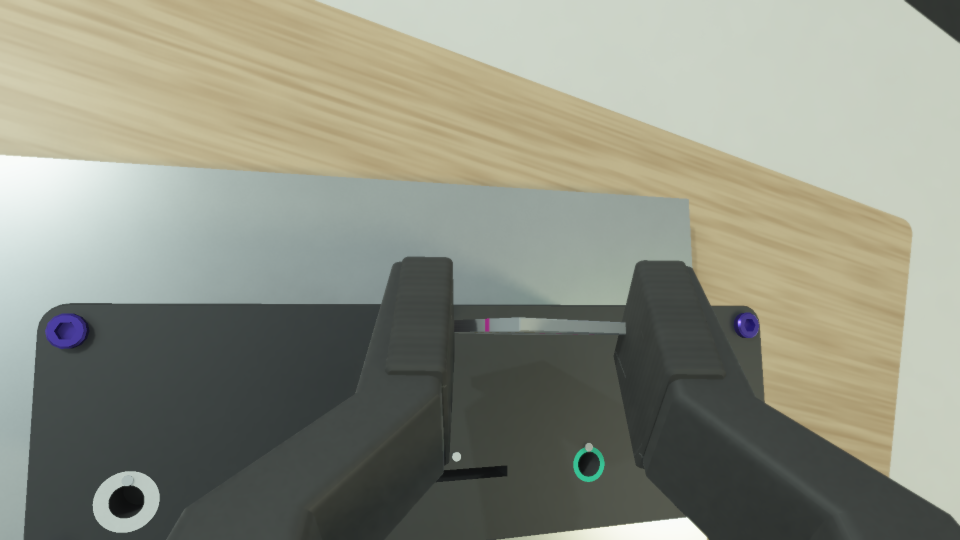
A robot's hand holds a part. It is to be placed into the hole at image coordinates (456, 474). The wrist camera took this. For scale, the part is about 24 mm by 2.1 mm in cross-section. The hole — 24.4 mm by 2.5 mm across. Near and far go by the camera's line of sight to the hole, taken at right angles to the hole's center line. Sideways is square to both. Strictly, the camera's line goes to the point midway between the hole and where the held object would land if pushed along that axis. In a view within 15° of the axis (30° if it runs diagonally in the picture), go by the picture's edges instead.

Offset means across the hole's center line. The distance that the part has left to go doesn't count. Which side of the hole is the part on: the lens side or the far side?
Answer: the lens side
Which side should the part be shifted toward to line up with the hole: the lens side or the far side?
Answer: the far side
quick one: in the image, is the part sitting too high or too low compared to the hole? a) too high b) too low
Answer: a
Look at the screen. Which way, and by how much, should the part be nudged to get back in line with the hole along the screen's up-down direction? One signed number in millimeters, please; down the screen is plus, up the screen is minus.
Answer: +30.2 mm
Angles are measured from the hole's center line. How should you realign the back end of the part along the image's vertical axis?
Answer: Tilt it down
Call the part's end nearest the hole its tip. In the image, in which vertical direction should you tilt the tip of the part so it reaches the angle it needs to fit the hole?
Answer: Up
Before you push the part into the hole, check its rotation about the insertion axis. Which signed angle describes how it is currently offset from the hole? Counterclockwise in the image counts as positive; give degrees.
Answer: -2°
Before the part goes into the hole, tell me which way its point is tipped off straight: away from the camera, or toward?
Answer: Toward
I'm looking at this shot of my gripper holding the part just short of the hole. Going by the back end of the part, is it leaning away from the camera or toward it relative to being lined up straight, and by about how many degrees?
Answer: Away from the camera, 16°
